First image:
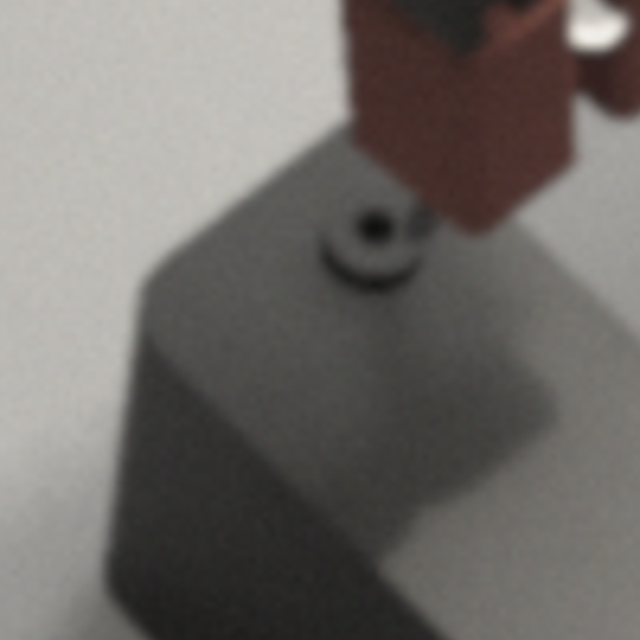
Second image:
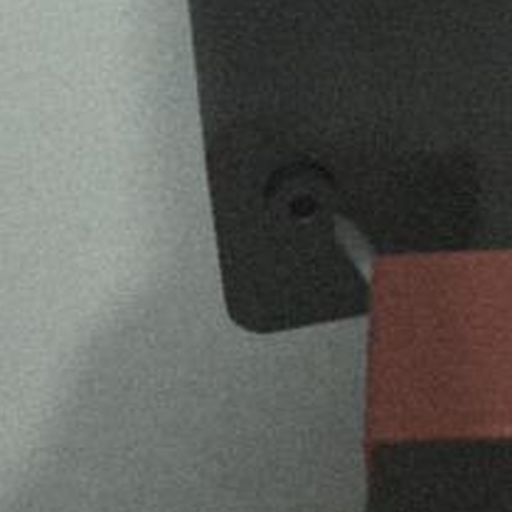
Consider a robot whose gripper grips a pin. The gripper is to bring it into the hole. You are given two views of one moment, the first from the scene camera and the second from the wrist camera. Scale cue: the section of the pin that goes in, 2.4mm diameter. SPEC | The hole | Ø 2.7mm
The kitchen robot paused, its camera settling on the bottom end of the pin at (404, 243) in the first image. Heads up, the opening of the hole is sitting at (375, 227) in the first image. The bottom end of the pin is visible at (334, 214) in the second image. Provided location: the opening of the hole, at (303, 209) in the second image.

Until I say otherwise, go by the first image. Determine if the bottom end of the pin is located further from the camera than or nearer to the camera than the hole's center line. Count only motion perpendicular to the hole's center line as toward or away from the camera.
nearer
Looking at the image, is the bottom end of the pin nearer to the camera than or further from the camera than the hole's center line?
nearer
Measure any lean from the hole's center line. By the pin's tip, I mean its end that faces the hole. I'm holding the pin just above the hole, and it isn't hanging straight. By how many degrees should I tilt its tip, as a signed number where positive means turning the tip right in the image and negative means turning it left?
12°
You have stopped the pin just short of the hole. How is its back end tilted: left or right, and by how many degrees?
Right, 12°
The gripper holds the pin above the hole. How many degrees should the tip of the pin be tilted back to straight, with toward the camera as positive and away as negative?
+4°
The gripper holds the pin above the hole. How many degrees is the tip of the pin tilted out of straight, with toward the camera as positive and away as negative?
-4°
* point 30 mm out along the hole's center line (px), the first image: (418, 9)
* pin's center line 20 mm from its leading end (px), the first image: (490, 133)
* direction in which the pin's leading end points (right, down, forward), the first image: [-0.22, 0.46, 0.86]
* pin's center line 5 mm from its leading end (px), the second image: (352, 239)
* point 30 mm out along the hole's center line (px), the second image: (352, 431)
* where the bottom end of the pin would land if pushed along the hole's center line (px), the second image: (332, 204)
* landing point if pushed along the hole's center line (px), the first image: (402, 254)
